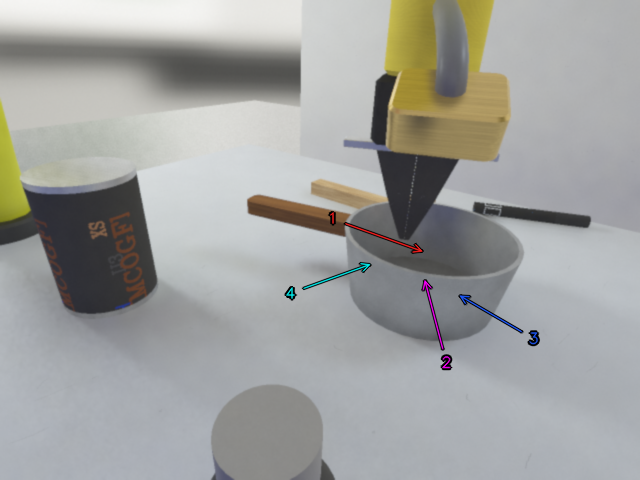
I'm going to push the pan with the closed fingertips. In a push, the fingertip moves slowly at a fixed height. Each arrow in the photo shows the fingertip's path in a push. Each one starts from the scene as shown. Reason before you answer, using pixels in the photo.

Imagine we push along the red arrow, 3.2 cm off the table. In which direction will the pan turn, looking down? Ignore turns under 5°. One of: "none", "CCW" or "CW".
Center of mass: (415, 269)
Path: (345, 223) to (421, 250)
Looking along the push, its line passes 2.1 cm left of the center of mass.
Pushing on the left turns it clockwise.
Answer: CW

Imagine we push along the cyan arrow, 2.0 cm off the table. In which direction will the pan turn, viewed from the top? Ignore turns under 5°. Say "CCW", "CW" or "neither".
Center of mass: (415, 269)
Path: (303, 288) to (369, 264)
Looking along the push, its line passes 3.2 cm left of the center of mass.
Pushing on the left turns it clockwise.
Answer: CW
